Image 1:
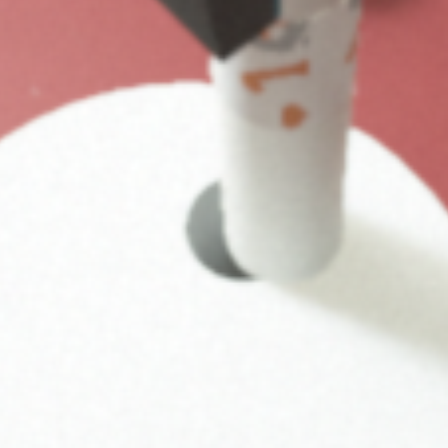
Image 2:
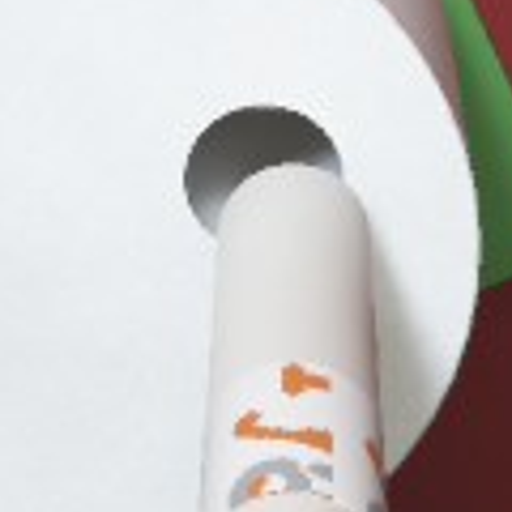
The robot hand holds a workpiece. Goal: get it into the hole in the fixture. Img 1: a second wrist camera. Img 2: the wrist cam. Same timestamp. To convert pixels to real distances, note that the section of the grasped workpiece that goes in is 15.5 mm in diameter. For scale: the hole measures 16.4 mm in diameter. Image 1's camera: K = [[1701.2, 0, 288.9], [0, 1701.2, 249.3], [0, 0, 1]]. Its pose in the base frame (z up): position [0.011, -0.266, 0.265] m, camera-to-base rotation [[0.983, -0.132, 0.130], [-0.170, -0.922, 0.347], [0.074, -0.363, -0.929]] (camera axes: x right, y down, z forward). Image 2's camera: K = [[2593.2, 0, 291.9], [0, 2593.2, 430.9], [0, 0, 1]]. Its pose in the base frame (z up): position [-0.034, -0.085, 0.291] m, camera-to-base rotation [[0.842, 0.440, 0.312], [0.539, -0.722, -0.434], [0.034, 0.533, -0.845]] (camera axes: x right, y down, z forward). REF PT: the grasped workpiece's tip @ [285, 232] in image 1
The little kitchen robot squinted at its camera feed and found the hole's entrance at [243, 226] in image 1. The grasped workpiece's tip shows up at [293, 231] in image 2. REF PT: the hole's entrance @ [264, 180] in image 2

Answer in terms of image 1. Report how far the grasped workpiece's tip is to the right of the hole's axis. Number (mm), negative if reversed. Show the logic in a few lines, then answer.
Leading end at [285, 232], hole at [243, 226]
Gap along the axis ≈ 1.6 mm
Pushed straight in, it lands at [285, 237]
Its miss has a component of 41.0 px to the right
Scale that way ≈ 7.45 px/mm
Offset = 41.0 / 7.45 = 5.5 mm
So: 5.5

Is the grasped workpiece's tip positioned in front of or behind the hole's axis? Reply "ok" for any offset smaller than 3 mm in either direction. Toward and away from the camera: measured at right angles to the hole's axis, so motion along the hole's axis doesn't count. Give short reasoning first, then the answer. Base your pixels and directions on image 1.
Image 1: leading end at [285, 232], hole at [243, 226]
Image 2: leading end at [293, 231], hole at [264, 180]
Let g be the gap along the axis, d the offset away from image 1's camera, and s the offset to the right in image 1
s ≈ 5.5 mm
In image 1 it looks -1.2 mm out along the axis: 0.41 g + 0.91 d - 0.03 s = -1.2
In image 2 it looks 5.1 mm out along the axis: 0.38 g - 0.72 d + 0.58 s = 5.1
Solving: g = 1.5 mm, d = -1.8 mm
So: ok

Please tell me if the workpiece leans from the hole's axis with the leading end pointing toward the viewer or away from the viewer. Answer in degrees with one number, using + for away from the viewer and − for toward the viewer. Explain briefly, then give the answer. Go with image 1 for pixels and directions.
If it were straight, the workpiece would be seen about 24° from end-on
It's seen about 24° from end-on
Its back end leans 24 - 24 = 0°
So: 0
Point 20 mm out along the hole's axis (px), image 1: [239, 161]
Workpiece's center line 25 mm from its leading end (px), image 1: [284, 149]
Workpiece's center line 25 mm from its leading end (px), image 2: [293, 339]
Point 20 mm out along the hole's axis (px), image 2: [262, 261]
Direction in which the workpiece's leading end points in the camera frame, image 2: [0.00, -0.47, 0.88]
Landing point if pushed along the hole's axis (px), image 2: [293, 224]

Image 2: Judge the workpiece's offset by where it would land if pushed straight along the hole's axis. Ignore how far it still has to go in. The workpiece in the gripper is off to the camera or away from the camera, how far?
Away from the camera, 4.9 mm.
